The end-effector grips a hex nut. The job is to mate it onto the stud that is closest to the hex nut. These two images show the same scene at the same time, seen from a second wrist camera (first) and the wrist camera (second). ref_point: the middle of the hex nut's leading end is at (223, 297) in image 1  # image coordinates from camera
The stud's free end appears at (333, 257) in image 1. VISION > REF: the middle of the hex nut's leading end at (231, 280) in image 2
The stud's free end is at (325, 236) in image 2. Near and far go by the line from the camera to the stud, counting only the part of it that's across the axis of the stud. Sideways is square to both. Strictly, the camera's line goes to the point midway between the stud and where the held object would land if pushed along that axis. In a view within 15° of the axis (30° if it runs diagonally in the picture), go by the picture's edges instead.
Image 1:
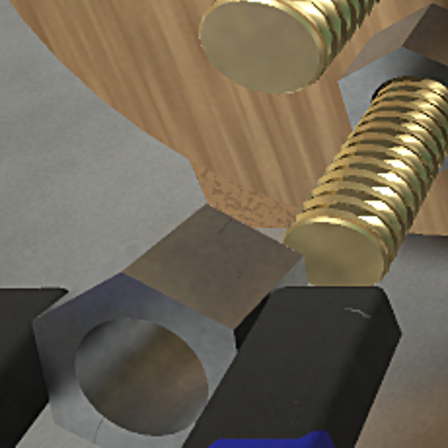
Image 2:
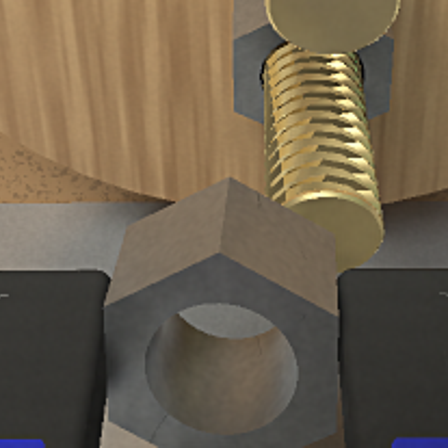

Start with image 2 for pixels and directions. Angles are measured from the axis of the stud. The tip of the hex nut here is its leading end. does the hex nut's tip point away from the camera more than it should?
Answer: yes
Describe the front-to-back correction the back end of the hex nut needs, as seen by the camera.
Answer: Leaning away from the camera
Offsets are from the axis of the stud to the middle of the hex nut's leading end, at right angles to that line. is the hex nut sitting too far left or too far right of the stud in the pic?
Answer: too far left
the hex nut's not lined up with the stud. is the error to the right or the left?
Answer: to the left
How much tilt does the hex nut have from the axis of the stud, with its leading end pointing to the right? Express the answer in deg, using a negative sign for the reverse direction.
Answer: 3
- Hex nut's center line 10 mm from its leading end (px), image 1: (143, 376)
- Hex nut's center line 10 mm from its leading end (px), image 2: (220, 368)
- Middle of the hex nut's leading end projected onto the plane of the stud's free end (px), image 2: (232, 238)
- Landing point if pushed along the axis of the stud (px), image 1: (250, 259)
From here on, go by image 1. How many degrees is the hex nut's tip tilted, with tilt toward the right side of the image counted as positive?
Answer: 10°
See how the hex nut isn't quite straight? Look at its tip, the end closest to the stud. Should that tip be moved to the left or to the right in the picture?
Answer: Left
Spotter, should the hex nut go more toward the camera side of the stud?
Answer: Yes
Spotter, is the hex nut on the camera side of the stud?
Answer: No
